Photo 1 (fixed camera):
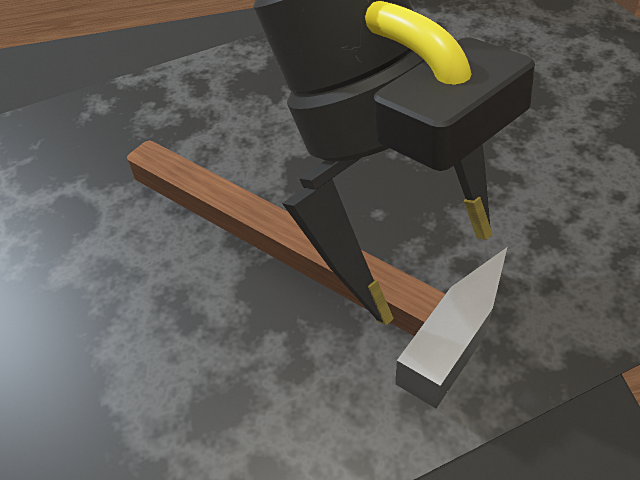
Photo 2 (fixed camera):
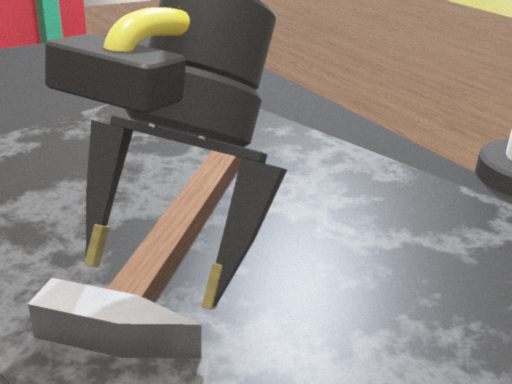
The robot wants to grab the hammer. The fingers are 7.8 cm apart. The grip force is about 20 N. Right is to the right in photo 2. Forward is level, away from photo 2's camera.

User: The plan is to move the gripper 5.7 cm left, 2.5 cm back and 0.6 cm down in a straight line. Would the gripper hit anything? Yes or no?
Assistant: Yes
